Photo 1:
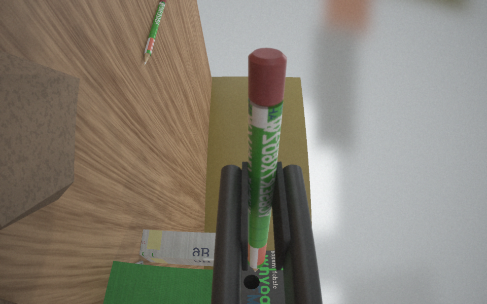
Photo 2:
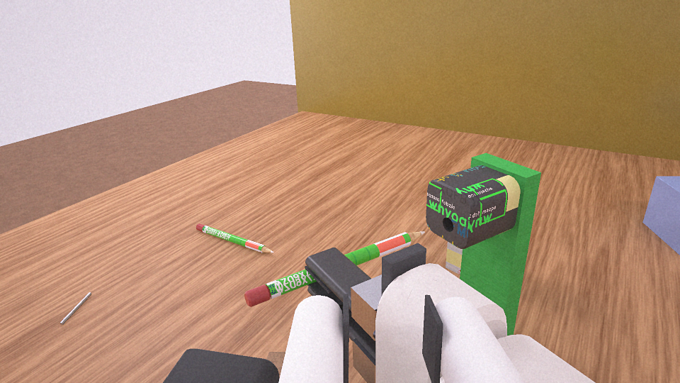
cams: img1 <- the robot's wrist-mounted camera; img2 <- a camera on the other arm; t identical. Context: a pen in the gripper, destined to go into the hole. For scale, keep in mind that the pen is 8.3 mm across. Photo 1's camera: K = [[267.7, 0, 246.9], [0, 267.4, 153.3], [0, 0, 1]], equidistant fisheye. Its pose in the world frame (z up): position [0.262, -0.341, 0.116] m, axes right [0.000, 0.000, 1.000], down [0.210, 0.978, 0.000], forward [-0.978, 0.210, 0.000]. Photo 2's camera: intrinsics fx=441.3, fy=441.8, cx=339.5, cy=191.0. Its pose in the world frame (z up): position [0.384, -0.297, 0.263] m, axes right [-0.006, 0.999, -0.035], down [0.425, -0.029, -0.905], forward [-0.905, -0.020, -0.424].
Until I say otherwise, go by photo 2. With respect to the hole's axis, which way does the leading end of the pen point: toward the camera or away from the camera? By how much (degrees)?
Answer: 0°
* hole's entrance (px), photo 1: [251, 282]
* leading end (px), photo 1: [255, 271]
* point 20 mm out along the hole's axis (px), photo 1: [252, 270]
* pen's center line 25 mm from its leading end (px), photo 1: [256, 252]
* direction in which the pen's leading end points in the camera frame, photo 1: [0.00, 0.72, 0.69]
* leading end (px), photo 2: [424, 232]
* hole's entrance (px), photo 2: [448, 224]
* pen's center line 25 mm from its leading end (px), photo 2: [392, 244]
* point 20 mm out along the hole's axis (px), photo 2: [424, 233]
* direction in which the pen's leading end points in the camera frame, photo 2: [0.85, -0.25, 0.46]
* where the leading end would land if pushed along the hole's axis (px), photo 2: [448, 222]
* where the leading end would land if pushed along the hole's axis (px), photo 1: [254, 282]
